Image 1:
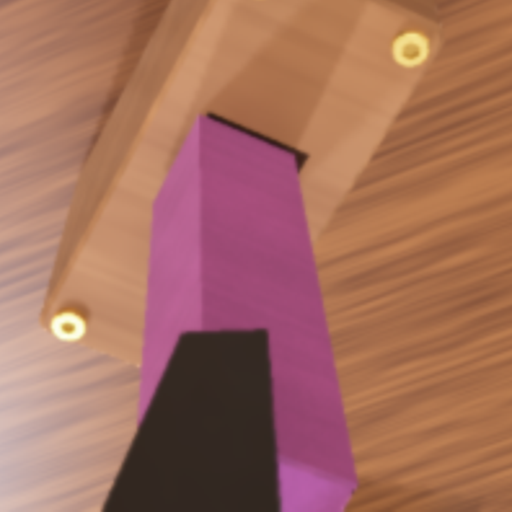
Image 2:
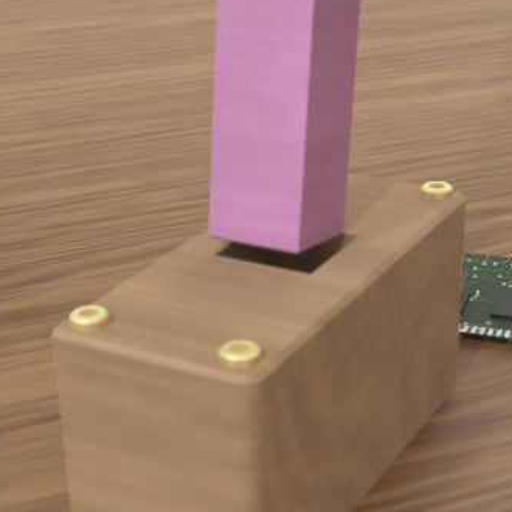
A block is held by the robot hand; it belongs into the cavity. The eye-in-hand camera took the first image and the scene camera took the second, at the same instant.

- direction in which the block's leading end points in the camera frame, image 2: [-0.05, 0.95, 0.32]

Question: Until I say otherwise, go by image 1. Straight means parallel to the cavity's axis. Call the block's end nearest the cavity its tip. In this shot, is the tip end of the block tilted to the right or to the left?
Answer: It's tilted to the left.

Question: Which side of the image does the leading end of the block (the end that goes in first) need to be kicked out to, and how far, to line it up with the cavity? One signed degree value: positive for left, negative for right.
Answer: -3°
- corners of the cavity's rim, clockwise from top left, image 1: (208, 111), (310, 154), (259, 237), (160, 196)
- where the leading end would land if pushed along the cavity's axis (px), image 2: (276, 243)

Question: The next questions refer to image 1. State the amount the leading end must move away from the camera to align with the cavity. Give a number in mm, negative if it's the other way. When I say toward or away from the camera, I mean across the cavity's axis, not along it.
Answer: 0.7

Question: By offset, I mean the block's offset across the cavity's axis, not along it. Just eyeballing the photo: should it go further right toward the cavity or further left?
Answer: It should go further right.

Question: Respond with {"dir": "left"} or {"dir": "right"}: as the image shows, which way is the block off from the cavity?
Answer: {"dir": "left"}
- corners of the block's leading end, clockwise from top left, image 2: (212, 237), (258, 220), (339, 234), (296, 254)
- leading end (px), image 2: (276, 236)
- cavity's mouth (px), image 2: (287, 245)
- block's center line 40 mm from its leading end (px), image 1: (230, 307)

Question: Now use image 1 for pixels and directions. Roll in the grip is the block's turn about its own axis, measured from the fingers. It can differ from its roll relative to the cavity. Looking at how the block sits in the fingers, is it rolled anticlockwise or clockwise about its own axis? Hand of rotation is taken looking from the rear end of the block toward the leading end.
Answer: clockwise
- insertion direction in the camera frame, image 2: [0.02, 0.90, 0.44]
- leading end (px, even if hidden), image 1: (223, 177)

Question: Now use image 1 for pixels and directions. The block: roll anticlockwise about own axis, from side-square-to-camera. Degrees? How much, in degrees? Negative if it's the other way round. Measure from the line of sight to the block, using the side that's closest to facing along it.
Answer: -29
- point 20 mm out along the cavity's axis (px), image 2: (285, 143)
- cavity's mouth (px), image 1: (234, 175)

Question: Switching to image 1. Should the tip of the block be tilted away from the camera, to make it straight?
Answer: No

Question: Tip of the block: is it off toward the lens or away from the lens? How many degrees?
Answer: Away from the lens, 8°
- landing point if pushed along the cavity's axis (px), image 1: (223, 172)
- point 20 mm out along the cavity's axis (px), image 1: (231, 247)
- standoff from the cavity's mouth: 1.5 mm

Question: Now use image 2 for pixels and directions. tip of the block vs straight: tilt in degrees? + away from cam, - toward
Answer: -8°

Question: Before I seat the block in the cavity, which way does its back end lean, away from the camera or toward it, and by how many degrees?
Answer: Away from the camera, by 8 degrees.
